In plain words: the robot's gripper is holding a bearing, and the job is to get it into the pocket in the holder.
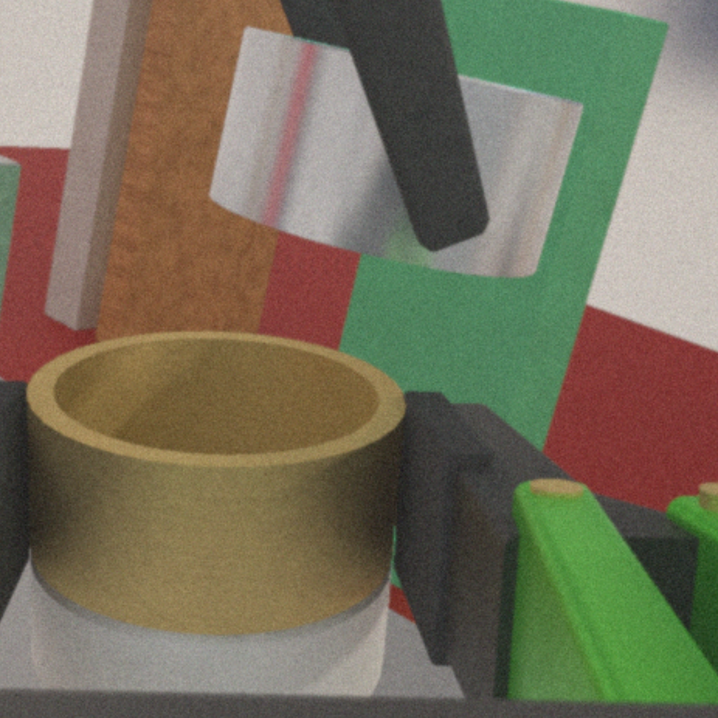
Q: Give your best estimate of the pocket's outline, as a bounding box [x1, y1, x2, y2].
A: [53, 338, 379, 454]
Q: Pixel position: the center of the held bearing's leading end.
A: [371, 229]
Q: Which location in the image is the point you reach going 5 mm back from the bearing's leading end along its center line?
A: [381, 189]
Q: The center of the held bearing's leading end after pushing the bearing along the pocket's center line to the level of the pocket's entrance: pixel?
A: [358, 391]
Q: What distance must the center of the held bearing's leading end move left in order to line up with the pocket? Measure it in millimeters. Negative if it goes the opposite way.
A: 18.1
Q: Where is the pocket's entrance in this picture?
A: [217, 389]
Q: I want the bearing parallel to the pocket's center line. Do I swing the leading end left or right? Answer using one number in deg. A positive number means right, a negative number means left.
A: 10
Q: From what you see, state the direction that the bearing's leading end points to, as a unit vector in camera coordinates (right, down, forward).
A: [-0.21, 0.94, 0.27]
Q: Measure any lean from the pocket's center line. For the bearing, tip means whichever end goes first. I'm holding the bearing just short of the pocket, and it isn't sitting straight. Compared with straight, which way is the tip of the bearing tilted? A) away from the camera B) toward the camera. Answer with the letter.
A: B
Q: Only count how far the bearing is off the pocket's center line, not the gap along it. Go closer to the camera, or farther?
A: Closer.
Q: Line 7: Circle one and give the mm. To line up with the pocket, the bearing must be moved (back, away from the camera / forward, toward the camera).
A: Forward, toward the camera, 2.4 mm
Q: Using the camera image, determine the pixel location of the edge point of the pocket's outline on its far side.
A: [227, 339]
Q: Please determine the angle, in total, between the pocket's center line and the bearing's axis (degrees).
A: 11
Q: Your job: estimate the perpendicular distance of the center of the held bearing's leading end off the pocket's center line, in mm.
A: 18.3
